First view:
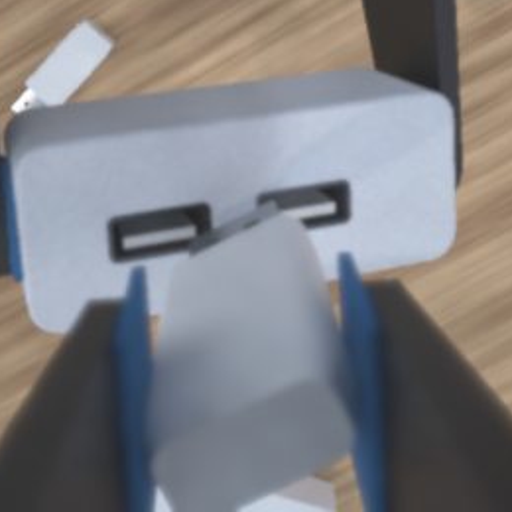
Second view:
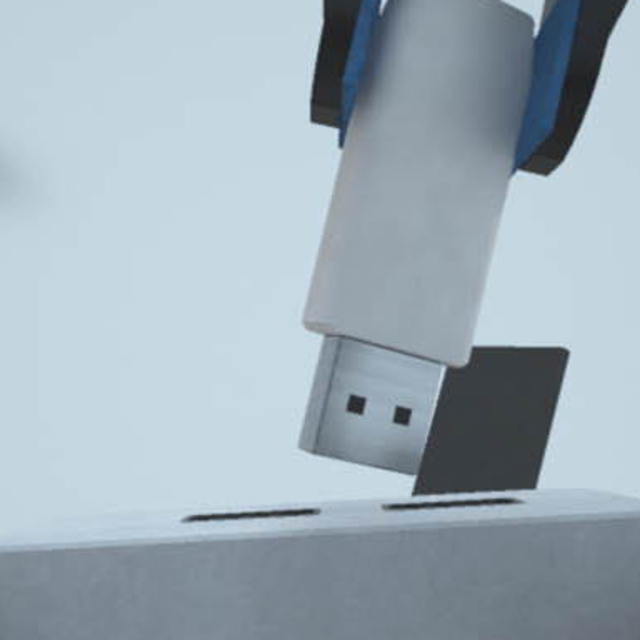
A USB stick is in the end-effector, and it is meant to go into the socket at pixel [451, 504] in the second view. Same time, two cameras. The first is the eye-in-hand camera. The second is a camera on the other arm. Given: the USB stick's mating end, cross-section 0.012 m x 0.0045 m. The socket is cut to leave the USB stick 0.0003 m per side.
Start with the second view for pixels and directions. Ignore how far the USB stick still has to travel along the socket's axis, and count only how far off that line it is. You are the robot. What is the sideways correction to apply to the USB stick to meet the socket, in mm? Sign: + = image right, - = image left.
+9.2 mm
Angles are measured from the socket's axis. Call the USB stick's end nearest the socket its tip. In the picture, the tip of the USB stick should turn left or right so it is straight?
right
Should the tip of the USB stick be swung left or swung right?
It should be swung right.
